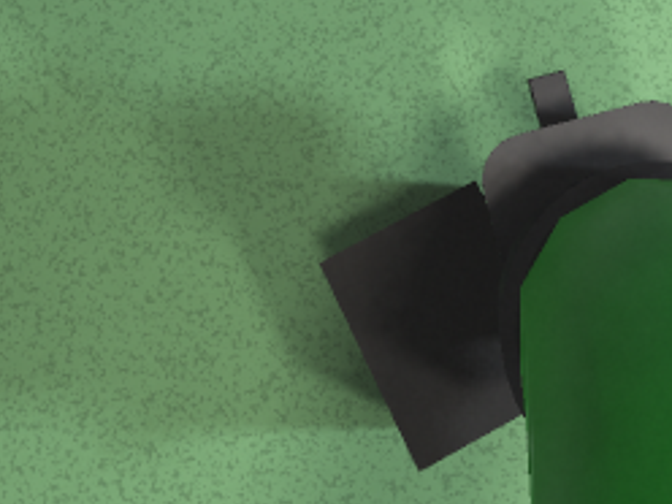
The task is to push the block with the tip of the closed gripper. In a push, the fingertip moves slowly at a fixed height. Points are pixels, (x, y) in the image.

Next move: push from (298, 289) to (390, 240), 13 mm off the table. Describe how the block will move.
It slides, and turns clockwise by about 25° (seen from above).
